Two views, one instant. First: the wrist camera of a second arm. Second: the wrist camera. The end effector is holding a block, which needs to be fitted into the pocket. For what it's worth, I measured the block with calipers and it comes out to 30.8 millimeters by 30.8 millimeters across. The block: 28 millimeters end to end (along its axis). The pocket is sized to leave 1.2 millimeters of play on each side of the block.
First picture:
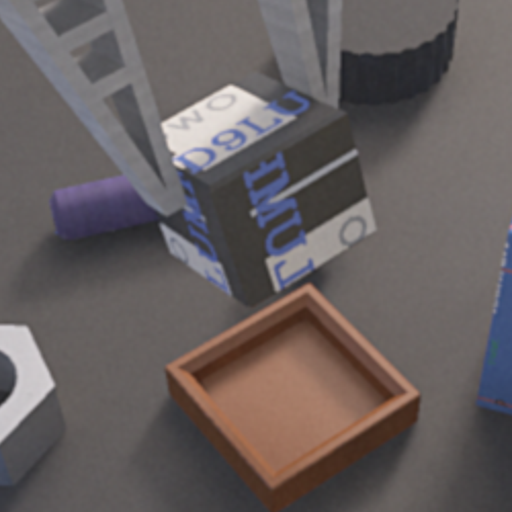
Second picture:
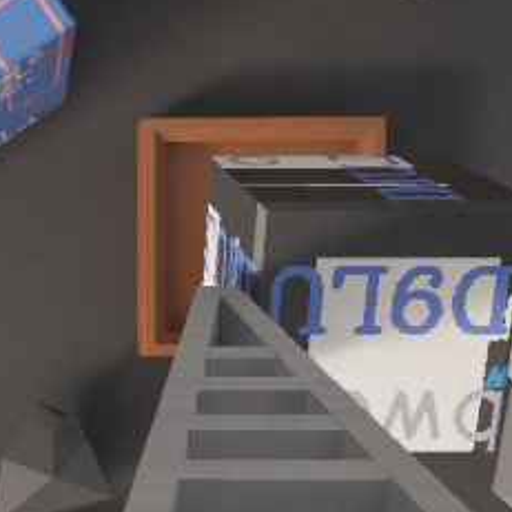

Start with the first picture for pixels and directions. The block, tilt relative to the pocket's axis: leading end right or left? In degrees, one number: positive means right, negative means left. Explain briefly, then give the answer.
Leading end at (272, 245)
20 mm back along its center line: (245, 159)
If it were straight, that would be at (269, 172)
The difference has a component of 24.0 px left
At about 5.25 px/mm, that's 24.0 / 5.25 = 4.6 mm
Its rear end leans asin(4.6 / 20) = 13° that way, so its leading end points right
=> 13

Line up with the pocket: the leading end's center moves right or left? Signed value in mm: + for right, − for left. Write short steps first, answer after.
Leading end at (272, 245), pocket at (291, 379)
Gap along the axis ≈ 37.8 mm
Pushed straight in, it lands at (276, 359)
Its miss has a component of 14.2 px left
Scale that way ≈ 4.42 px/mm
Offset = 14.2 / 4.42 = 3.2 mm
=> 3.2

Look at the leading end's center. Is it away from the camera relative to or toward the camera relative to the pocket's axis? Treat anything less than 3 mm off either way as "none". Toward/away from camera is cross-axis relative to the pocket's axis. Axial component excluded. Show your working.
Leading end at (272, 245), pocket at (291, 379)
Gap along the axis ≈ 37.8 mm
Pushed straight in, it lands at (276, 359)
Its miss has a component of 20.8 px away from the camera
Scale that way ≈ 3.53 px/mm
Offset = 20.8 / 3.53 = 5.9 mm
=> Away

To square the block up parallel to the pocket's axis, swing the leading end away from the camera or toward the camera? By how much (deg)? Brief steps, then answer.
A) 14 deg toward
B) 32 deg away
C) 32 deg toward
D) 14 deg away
Leading end at (272, 245)
20 mm back along its center line: (245, 159)
If it were straight, that would be at (269, 172)
The difference has a component of 17.5 px away from the camera
At about 3.7 px/mm, that's 17.5 / 3.7 = 4.7 mm
Its rear end leans asin(4.7 / 20) = 14° that way, so its leading end points toward the camera
=> D
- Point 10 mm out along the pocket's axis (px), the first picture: (290, 352)
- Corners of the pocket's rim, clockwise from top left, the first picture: (188, 368), (306, 300), (396, 391), (275, 467)
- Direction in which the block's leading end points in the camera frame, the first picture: [0.25, 0.72, 0.65]
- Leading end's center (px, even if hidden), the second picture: (314, 265)
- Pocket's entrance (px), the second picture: (264, 235)
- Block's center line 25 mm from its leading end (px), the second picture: (375, 325)
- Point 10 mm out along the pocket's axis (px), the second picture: (277, 231)
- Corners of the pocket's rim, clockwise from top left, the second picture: (166, 139), (363, 138), (364, 333), (166, 332)
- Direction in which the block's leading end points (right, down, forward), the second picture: [0.01, -0.30, 0.95]
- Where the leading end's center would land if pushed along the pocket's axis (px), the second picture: (260, 274)
